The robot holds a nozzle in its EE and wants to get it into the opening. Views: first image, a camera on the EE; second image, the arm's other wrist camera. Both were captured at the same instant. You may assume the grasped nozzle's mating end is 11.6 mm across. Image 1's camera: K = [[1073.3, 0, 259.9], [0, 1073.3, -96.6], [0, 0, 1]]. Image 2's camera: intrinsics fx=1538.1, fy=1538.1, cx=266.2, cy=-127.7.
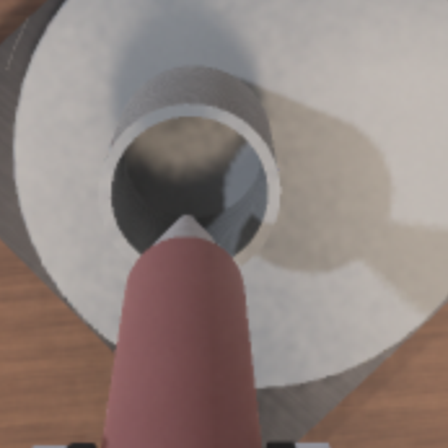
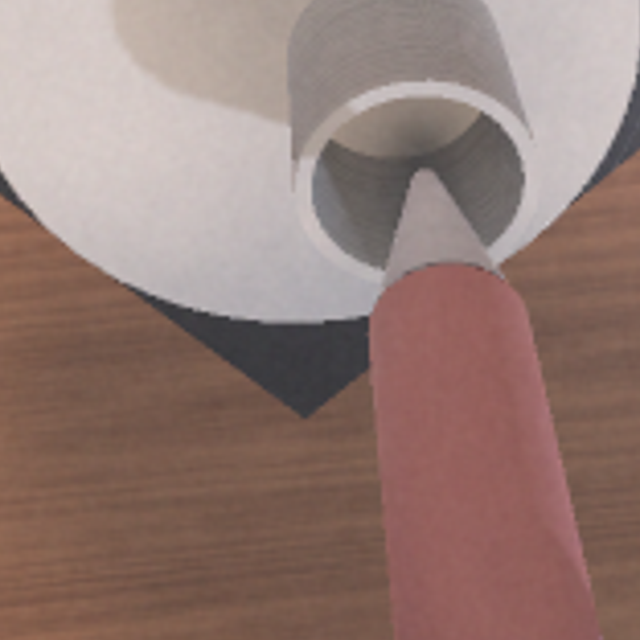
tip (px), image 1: (186, 224)
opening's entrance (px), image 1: (189, 193)
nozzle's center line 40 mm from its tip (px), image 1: (182, 397)
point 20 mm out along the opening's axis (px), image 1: (184, 256)
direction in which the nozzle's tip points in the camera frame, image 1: [-0.06, -0.07, 1.00]
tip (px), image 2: (424, 180)
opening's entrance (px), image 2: (417, 187)
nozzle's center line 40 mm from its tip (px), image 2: (480, 536)
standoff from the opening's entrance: 2.9 mm
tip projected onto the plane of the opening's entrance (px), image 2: (421, 161)
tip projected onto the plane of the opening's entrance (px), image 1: (187, 215)
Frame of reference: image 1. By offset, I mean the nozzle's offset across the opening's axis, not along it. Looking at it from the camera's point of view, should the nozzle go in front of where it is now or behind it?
front
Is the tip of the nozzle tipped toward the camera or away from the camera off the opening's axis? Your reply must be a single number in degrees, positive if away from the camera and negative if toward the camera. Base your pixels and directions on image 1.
0
